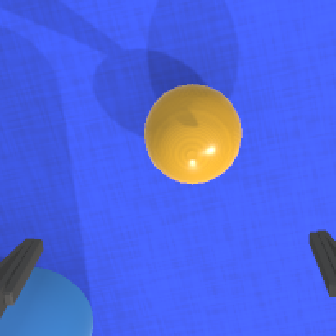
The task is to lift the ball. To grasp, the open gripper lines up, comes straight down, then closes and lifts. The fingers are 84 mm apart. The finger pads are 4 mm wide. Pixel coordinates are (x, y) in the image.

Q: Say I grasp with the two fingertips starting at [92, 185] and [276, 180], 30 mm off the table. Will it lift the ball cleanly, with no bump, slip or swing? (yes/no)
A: no
